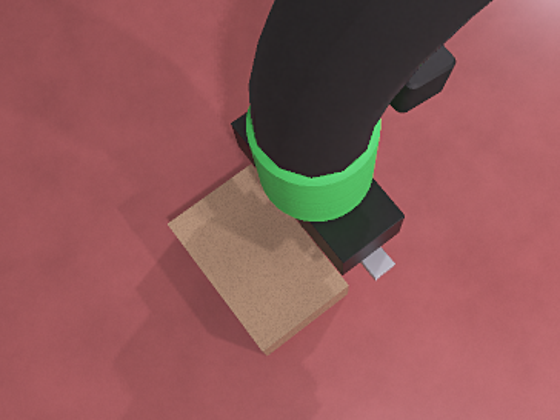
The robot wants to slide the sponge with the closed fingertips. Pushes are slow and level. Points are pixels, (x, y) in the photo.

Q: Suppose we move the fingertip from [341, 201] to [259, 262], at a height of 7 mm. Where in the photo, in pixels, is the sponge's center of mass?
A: [259, 259]

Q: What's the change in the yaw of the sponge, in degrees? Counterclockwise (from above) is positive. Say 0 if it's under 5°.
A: 0
